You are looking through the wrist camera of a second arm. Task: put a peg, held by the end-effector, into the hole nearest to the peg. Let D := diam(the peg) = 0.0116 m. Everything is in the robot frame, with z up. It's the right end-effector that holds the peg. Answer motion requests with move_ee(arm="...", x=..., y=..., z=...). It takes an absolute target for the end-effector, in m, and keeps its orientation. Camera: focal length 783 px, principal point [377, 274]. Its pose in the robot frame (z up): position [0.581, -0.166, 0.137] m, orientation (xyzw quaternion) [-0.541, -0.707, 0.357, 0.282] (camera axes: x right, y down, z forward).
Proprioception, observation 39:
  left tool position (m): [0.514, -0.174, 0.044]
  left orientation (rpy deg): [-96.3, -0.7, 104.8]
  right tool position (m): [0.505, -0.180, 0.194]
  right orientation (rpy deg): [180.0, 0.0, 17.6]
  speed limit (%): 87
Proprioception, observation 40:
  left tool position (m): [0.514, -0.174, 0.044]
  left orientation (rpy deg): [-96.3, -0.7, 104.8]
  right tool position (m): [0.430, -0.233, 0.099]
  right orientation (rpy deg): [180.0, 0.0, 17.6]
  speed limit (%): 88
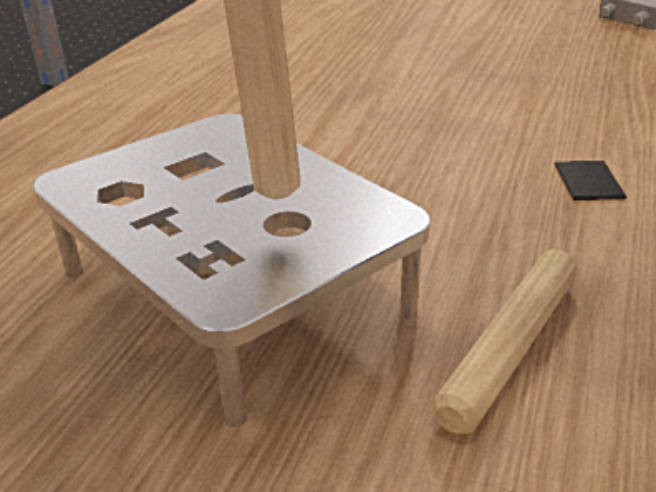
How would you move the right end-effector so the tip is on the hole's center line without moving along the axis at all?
move_ee(arm="right", x=0.429, y=-0.231, z=0.099)

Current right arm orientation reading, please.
[180.0, 0.0, 17.6]

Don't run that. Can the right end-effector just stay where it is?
move_ee(arm="right", x=0.430, y=-0.233, z=0.099)
